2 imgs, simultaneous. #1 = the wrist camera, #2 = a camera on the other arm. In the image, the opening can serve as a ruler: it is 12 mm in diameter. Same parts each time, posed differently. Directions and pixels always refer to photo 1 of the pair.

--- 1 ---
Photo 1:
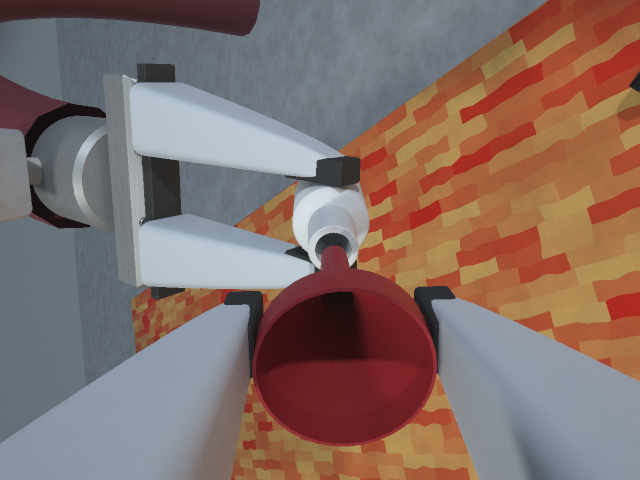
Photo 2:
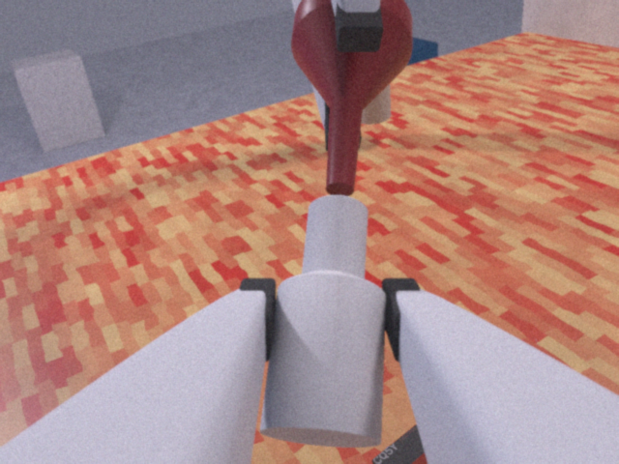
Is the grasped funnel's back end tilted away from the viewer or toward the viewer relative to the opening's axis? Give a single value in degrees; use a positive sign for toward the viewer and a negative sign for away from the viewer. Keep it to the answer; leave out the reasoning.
0.0

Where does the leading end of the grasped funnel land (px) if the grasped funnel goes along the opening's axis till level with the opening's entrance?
[333, 249]

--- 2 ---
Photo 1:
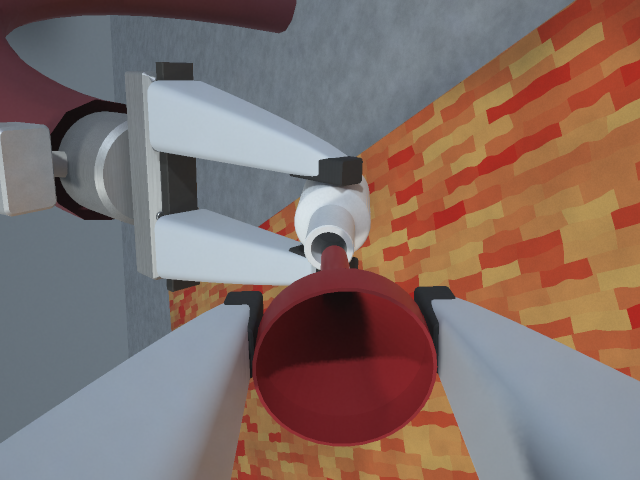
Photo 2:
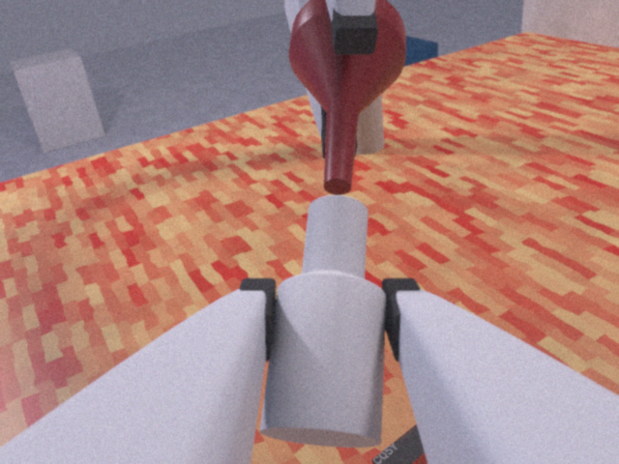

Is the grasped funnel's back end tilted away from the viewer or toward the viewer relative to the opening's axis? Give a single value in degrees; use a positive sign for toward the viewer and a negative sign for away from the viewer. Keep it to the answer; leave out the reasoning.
0.9

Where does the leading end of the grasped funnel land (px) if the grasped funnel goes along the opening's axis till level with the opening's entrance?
[335, 247]

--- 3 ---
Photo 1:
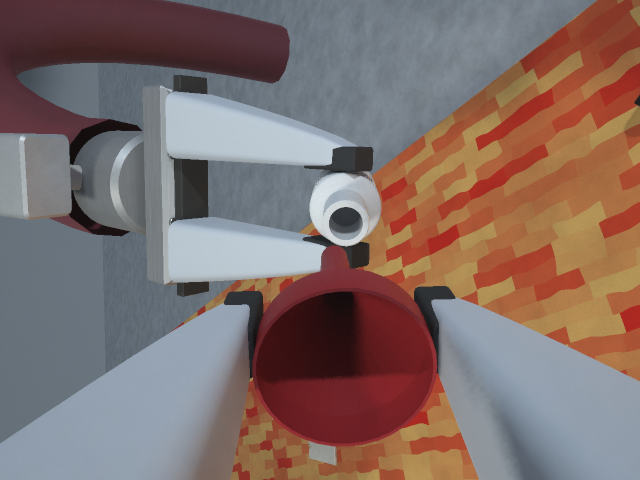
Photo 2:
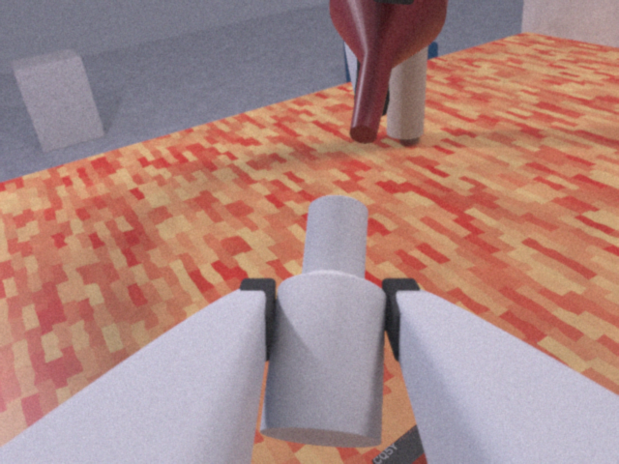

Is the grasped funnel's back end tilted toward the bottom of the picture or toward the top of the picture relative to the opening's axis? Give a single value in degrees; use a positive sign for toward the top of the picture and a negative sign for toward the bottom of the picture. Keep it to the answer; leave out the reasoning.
-6.0

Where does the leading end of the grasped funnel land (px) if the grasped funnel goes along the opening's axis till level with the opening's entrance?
[334, 238]

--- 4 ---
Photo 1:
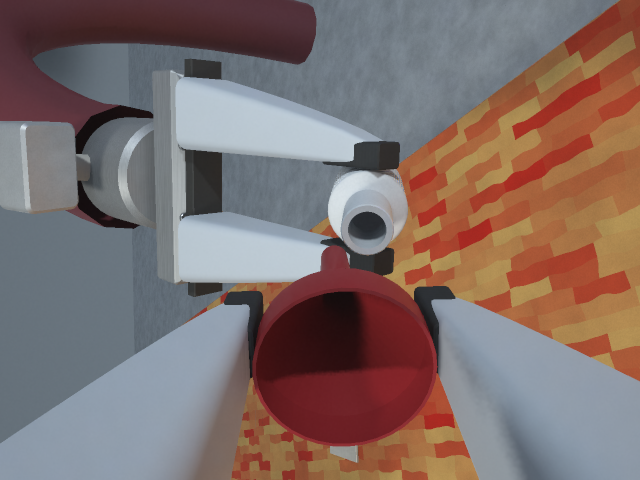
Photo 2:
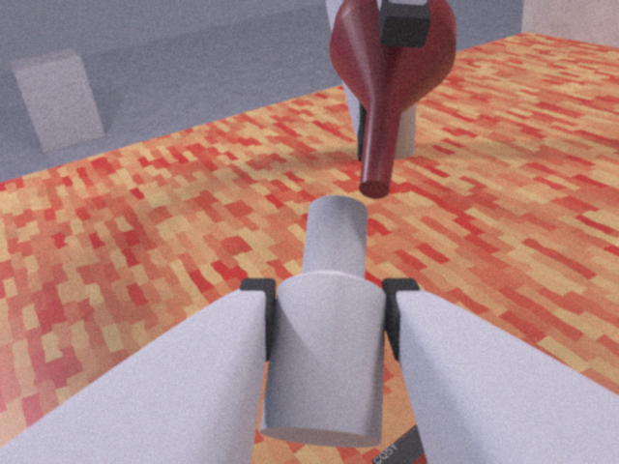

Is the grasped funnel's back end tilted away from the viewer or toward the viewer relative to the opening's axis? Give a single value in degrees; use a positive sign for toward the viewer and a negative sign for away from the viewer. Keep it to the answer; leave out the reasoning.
-3.6

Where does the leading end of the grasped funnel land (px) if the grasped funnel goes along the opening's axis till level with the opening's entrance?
[334, 256]
